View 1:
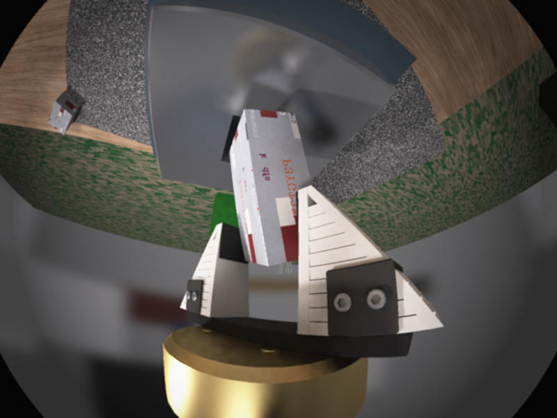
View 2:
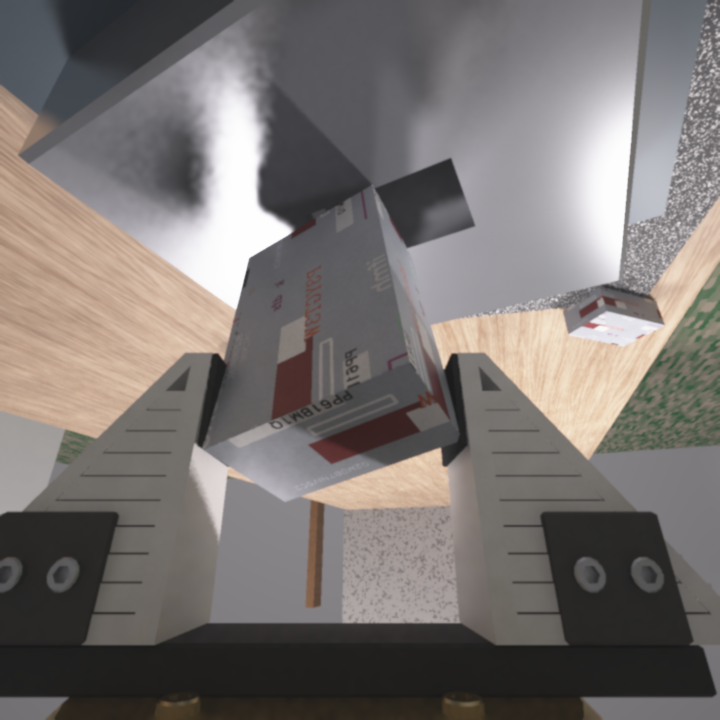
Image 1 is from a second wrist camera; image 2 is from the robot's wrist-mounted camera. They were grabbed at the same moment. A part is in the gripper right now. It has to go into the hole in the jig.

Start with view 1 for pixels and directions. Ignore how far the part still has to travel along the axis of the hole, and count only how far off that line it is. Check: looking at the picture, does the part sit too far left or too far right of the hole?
Too far right
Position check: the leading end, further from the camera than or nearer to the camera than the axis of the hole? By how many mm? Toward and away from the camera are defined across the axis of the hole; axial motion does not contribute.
16.6 mm nearer
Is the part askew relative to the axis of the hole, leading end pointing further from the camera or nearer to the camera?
Nearer
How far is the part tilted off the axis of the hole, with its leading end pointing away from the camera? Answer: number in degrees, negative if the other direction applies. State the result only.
-15
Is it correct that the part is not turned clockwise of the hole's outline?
Yes
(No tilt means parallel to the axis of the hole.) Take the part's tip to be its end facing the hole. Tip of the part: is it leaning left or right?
Left.
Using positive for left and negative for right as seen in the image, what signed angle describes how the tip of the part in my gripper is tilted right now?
13°
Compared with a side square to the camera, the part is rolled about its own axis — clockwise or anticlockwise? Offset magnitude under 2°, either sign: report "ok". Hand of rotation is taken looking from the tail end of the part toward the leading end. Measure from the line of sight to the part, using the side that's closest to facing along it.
Clockwise
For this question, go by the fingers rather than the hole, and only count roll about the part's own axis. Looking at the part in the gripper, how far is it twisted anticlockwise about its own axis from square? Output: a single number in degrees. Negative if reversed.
29
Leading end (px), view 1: (257, 133)
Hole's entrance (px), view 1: (245, 145)
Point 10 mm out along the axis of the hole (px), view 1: (244, 157)
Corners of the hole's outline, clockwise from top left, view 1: (233, 114), (277, 126), (255, 168), (221, 160)
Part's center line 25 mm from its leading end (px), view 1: (265, 179)
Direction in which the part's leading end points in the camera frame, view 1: [-0.17, -0.98, 0.14]
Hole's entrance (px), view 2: (391, 221)
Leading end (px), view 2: (330, 256)
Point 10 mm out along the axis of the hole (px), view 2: (392, 250)
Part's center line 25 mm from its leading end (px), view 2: (332, 312)
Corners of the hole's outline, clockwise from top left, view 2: (305, 216), (451, 157), (475, 226), (348, 267)
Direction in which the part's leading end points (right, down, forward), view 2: [-0.06, -0.70, 0.71]
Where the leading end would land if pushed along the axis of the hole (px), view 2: (331, 236)
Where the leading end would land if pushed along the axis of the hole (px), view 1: (258, 124)
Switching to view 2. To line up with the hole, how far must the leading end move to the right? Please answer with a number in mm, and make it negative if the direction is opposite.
16.6
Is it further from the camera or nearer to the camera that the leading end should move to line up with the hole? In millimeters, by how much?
5.7 mm nearer
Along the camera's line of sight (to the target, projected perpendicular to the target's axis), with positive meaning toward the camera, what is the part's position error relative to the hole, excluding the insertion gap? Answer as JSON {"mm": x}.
{"mm": -5.7}
